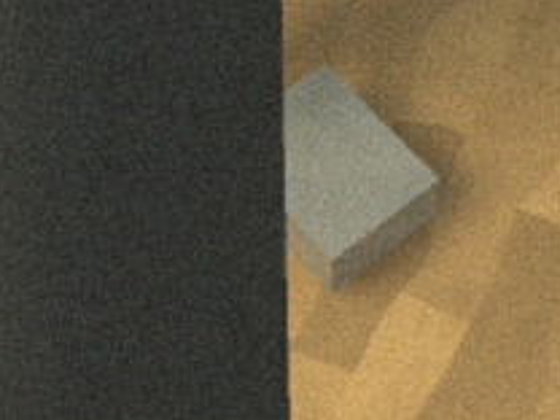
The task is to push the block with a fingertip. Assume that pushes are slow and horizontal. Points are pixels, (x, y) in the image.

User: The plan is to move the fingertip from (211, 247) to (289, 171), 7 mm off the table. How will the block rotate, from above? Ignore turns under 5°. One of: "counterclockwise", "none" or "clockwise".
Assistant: clockwise
